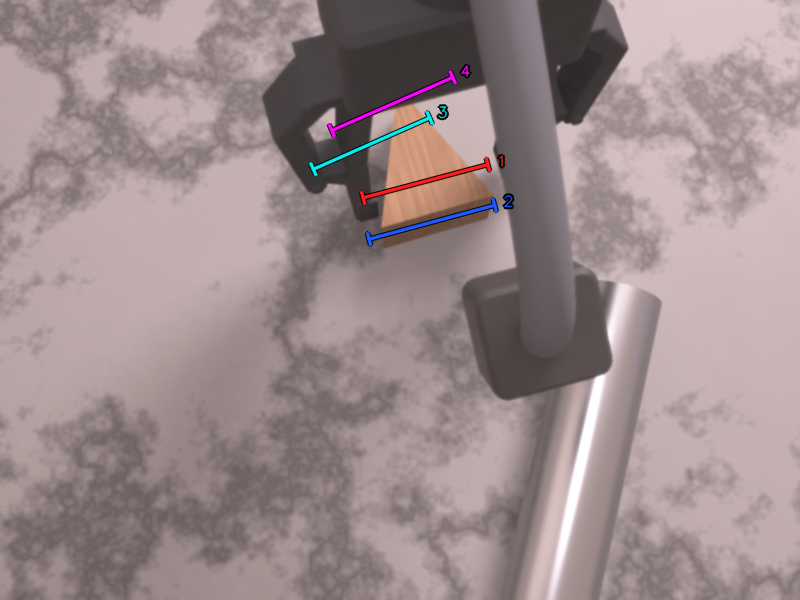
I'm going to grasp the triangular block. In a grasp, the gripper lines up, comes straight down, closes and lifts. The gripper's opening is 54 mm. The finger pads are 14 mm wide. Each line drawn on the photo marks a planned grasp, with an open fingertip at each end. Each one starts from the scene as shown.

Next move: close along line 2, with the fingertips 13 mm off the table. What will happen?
It's held firmly, and lifts cleanly.

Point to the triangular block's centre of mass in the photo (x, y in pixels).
(423, 181)

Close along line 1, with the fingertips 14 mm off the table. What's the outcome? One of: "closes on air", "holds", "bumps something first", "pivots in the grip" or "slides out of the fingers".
holds

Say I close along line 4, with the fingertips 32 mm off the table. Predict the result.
A finger catches its edge, and pushes it aside.
